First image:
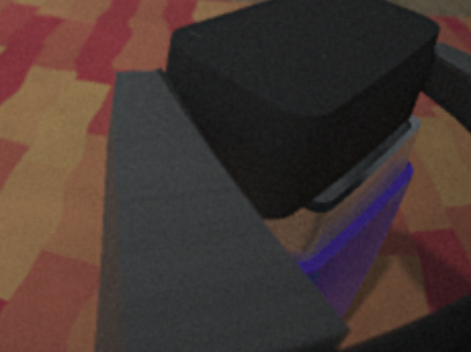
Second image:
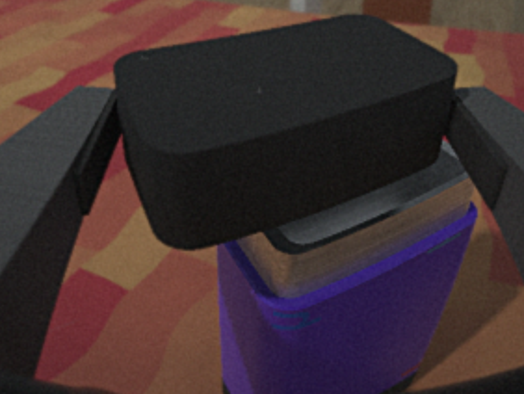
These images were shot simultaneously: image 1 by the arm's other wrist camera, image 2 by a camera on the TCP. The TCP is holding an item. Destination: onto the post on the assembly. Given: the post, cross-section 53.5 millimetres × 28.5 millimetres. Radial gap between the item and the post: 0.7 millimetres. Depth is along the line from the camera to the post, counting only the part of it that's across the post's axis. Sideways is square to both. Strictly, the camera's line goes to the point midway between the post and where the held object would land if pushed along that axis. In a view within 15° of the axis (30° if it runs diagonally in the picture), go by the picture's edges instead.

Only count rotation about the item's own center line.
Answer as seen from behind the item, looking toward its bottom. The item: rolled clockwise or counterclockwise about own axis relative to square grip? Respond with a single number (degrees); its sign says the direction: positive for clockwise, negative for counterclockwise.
-24
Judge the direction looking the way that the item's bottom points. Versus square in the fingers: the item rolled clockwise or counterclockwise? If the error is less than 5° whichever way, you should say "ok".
Counterclockwise
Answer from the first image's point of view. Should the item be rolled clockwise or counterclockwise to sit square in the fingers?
Clockwise
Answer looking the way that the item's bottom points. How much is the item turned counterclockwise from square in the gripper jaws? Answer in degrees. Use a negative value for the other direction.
24
